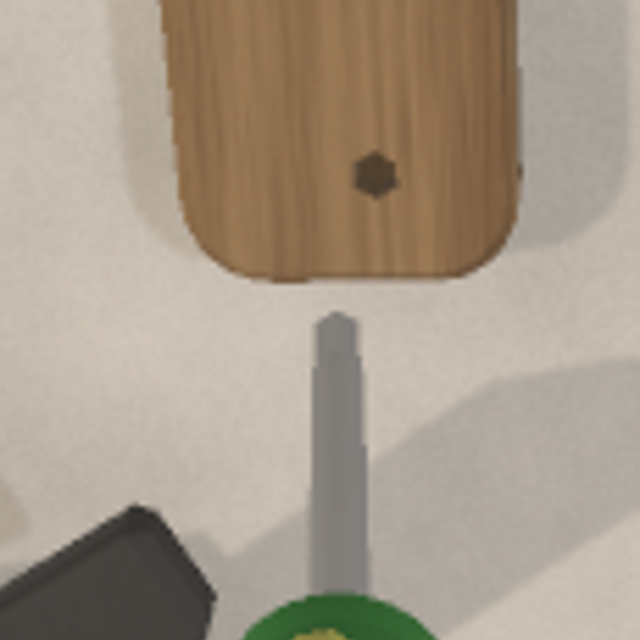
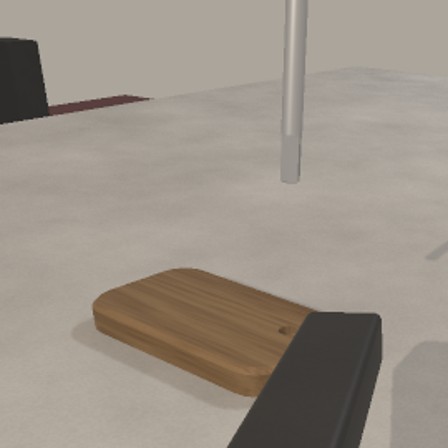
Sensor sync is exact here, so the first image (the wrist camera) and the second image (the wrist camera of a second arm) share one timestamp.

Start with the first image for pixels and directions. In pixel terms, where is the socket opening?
(375, 175)
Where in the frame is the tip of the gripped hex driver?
(337, 333)
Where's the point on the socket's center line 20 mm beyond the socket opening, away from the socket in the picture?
(355, 244)
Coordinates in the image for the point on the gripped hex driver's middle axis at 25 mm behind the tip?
(338, 445)
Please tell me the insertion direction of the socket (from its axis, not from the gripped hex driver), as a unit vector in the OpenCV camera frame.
[0.03, -0.55, 0.83]
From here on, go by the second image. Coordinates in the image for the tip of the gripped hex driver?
(289, 181)
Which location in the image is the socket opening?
(287, 330)
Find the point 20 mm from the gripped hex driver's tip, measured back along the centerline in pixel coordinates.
(293, 84)
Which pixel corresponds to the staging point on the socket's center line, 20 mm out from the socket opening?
(284, 251)
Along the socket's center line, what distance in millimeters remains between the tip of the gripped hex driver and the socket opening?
36.5 mm
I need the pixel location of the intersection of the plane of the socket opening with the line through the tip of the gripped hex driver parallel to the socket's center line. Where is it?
(294, 333)
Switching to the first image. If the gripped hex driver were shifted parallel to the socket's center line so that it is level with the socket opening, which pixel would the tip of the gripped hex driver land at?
(375, 198)
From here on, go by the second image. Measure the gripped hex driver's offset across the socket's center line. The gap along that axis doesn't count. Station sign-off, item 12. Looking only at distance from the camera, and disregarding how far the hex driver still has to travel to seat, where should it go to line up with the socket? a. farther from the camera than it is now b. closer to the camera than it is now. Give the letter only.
a
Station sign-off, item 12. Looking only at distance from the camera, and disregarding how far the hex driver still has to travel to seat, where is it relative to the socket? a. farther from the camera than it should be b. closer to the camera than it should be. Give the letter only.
b
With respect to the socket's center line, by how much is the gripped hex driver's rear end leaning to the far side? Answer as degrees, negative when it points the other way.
4
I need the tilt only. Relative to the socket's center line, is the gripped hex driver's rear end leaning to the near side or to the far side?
Far side
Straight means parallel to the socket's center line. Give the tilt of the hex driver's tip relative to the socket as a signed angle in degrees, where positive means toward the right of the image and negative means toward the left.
-4°
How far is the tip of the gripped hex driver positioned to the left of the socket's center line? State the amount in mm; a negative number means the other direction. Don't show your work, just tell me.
-1.5
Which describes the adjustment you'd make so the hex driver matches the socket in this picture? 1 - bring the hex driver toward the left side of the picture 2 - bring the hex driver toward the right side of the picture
1
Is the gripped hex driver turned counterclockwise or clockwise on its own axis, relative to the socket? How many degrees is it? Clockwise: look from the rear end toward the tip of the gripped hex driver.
Unclear from this view: somewhere between 14° clockwise and 16° counterclockwise. I'd look again from closer, or from another side.
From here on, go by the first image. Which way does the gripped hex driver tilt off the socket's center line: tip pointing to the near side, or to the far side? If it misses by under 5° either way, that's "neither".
neither
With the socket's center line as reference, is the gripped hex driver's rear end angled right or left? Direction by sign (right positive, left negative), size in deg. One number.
5
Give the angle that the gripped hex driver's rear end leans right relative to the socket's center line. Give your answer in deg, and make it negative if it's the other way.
5
